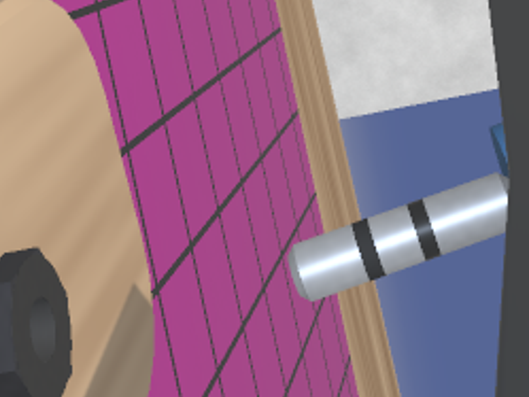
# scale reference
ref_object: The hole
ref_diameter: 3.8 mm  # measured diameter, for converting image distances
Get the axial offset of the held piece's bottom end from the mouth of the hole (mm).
15 mm
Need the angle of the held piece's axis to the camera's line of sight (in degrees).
84 degrees
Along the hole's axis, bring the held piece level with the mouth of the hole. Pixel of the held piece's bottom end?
x=50, y=321
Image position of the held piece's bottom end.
x=294, y=275
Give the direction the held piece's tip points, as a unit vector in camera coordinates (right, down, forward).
[-0.94, 0.32, -0.06]
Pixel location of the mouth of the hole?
x=42, y=329
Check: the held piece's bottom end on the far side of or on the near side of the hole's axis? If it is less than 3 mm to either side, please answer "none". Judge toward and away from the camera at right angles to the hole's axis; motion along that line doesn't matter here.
none
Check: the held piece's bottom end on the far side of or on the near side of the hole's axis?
Far side
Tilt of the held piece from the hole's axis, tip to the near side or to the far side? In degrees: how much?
Near side, 6 degrees
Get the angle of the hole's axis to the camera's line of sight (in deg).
68 degrees
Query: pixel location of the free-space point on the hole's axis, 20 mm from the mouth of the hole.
x=370, y=268
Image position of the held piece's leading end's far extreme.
x=296, y=275
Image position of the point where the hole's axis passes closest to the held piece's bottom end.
x=290, y=282
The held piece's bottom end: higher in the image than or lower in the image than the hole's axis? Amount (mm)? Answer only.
0 mm
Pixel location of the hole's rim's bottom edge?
x=45, y=362
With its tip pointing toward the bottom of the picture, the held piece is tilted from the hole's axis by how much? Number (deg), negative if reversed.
9
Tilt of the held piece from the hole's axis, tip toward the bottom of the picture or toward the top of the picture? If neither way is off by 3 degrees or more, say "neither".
Down
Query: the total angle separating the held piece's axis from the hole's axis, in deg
10 degrees
